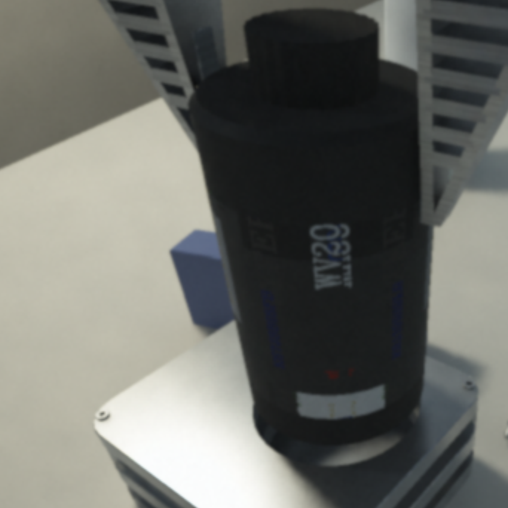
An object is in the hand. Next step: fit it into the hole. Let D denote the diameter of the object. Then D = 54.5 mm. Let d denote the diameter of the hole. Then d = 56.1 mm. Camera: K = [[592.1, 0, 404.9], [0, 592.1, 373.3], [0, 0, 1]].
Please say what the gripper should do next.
Swing the object's tail end 3 degrees left and 2 degrees away from the camera, pivoting on its lower end. Move the object 1 mm left and 2 mm away from the camera. Then guide it straight in.
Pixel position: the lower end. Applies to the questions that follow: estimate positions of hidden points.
[338, 383]
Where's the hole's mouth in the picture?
[337, 400]
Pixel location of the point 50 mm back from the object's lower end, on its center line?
[328, 248]
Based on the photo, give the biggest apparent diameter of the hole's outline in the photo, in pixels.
170 px
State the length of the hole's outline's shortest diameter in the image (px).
116 px
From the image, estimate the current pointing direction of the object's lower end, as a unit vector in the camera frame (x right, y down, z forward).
[-0.02, 0.73, 0.69]
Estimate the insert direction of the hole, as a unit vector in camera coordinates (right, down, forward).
[0.03, 0.75, 0.67]
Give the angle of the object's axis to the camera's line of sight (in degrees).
46 degrees
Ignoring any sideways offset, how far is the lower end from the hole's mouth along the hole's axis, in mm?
9 mm
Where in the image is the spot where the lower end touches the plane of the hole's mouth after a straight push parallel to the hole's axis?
[341, 403]
